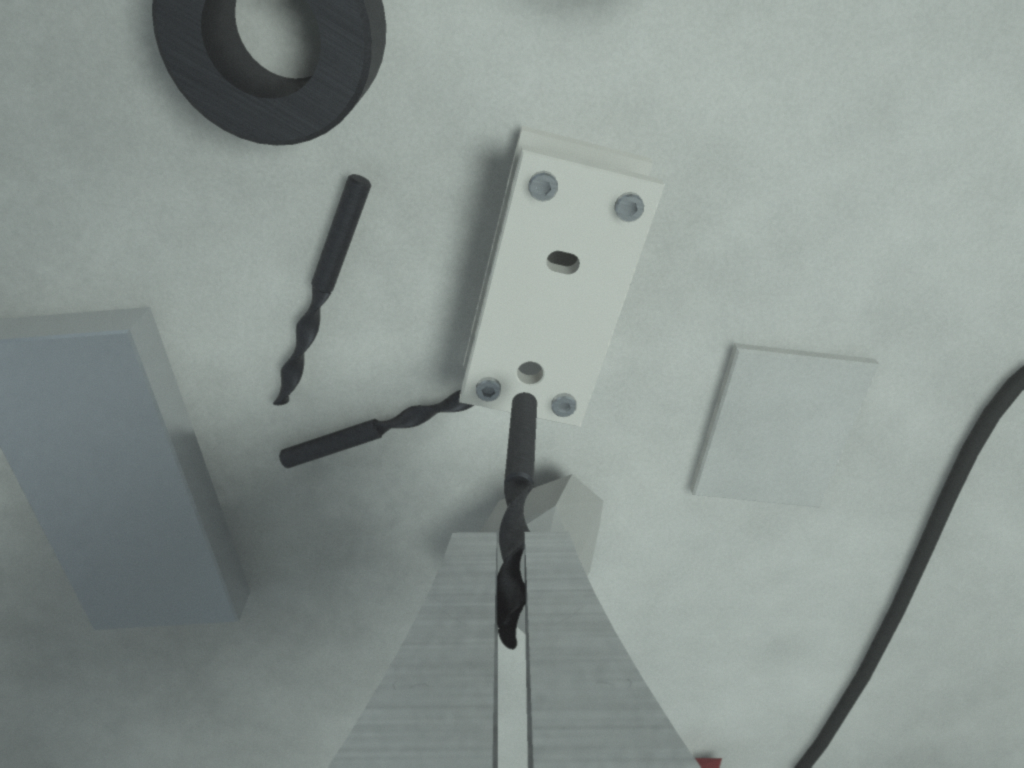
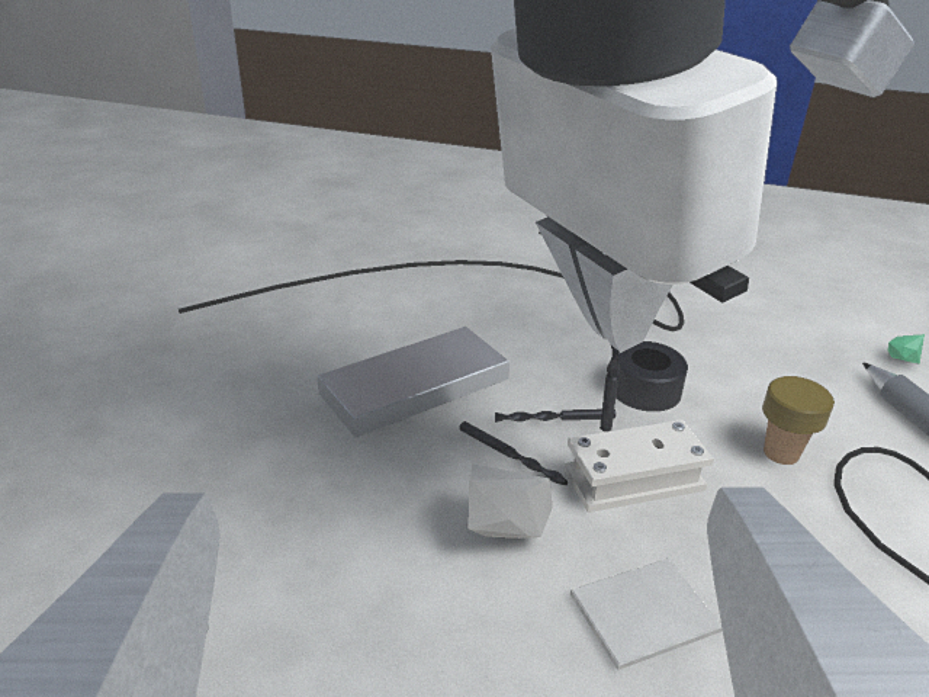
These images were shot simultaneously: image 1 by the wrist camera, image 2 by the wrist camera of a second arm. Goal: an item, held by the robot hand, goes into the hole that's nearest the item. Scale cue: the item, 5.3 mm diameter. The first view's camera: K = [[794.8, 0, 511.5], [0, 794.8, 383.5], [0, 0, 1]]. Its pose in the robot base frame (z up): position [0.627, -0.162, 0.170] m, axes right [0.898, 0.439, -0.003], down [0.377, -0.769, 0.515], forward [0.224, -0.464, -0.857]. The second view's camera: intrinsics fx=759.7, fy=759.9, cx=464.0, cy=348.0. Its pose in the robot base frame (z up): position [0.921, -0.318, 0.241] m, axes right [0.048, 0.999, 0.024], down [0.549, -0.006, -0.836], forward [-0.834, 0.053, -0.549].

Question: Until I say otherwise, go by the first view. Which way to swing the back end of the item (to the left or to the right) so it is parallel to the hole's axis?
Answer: right
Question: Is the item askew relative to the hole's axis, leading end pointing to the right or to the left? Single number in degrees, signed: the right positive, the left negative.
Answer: 3
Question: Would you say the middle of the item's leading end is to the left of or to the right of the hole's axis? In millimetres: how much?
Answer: left, 1.3 mm
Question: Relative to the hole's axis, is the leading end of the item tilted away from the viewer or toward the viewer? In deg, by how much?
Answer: 0°
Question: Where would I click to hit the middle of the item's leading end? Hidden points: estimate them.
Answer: (524,401)
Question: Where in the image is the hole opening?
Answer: (530,373)
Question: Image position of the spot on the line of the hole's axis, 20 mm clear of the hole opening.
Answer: (531,424)
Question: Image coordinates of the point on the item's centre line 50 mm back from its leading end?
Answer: (512,577)
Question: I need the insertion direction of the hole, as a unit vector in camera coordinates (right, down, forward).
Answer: [0.00, -0.52, 0.86]
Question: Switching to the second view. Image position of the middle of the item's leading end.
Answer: (605,429)
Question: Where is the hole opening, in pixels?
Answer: (603,452)
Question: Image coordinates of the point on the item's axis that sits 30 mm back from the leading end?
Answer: (612,370)
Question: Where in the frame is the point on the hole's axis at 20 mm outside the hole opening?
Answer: (608,417)
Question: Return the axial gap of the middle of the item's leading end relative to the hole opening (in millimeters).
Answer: 12.3 mm
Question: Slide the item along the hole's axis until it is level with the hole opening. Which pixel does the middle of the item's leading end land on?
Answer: (602,450)
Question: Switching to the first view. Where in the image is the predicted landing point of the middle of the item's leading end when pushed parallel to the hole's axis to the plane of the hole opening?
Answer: (524,371)
